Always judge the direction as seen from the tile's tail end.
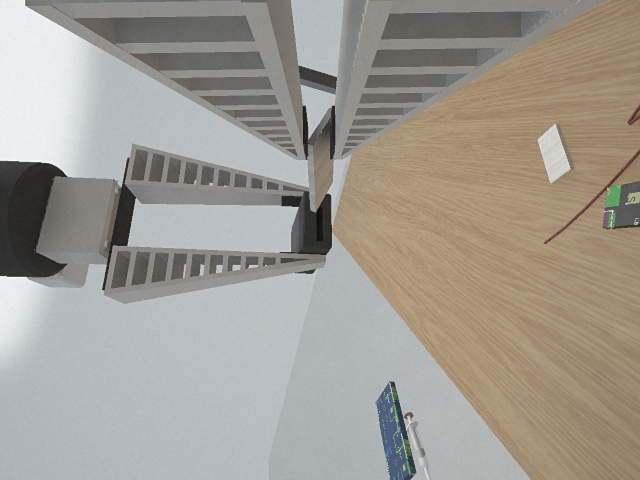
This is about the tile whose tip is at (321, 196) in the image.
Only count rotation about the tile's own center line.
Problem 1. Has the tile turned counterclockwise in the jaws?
no

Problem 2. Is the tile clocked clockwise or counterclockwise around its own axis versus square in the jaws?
clockwise
